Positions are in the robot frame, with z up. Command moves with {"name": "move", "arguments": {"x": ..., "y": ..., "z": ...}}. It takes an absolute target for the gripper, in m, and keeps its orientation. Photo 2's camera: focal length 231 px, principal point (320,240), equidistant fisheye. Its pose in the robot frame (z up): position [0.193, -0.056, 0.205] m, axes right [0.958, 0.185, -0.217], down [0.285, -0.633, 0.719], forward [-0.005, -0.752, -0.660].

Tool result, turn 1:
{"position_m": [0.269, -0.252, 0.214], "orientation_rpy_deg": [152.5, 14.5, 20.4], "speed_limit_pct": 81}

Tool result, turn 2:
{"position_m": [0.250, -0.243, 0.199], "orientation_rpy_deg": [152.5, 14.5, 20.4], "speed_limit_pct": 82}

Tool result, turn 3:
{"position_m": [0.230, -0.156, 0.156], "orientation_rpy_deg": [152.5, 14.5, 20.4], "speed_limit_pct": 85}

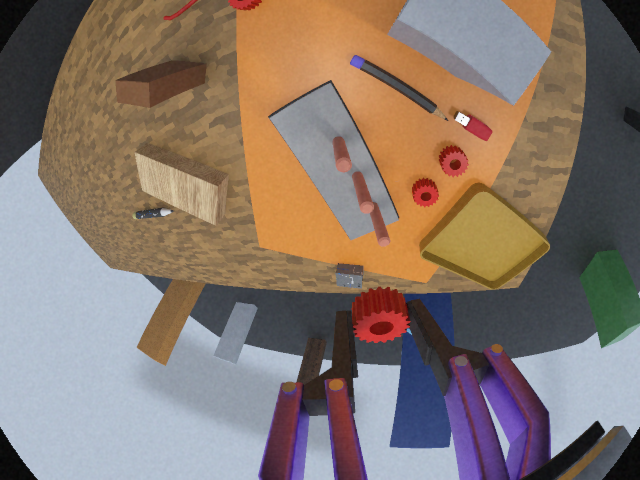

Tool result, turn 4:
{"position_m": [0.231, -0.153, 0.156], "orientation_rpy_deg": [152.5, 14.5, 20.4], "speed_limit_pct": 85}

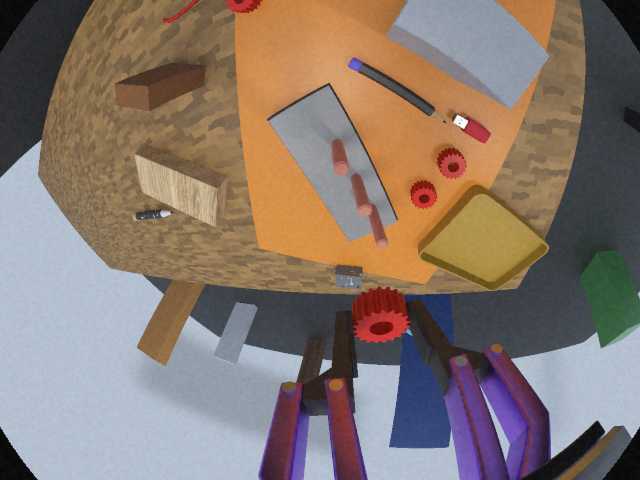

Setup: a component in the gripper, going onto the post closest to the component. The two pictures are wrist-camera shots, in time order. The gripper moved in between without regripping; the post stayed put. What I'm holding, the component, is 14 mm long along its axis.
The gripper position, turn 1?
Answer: [0.269, -0.252, 0.214]

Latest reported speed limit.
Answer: 85%
